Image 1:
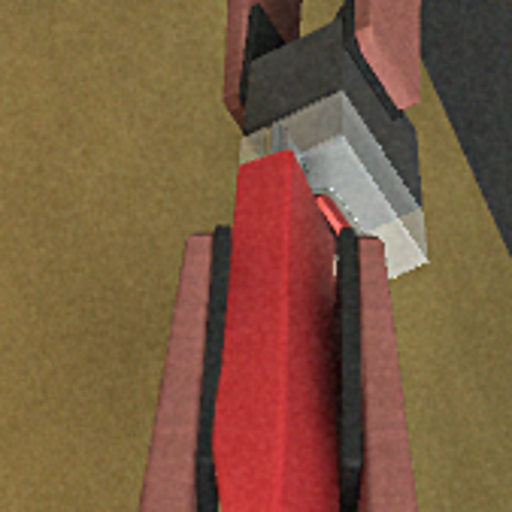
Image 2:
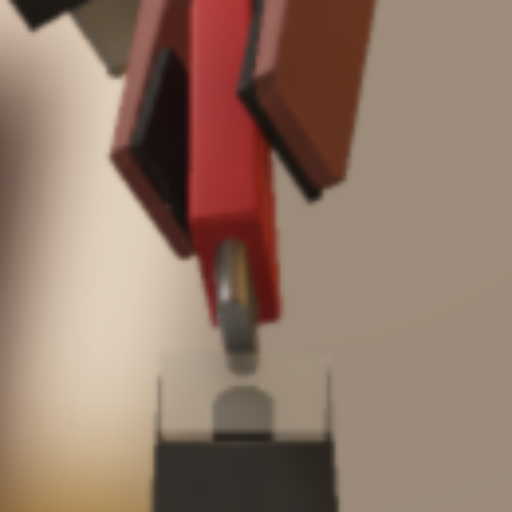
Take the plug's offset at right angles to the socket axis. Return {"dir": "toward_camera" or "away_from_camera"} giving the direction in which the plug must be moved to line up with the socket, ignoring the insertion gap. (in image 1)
{"dir": "away_from_camera"}
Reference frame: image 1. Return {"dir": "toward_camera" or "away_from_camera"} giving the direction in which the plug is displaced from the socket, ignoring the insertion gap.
{"dir": "toward_camera"}
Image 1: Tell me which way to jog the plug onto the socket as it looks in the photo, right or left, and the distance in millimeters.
Right, 5 millimeters
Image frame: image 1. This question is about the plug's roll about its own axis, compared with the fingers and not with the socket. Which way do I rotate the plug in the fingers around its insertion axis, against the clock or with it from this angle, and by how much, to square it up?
With the clock, 23°
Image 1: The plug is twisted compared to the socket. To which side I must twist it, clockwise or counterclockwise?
Counterclockwise
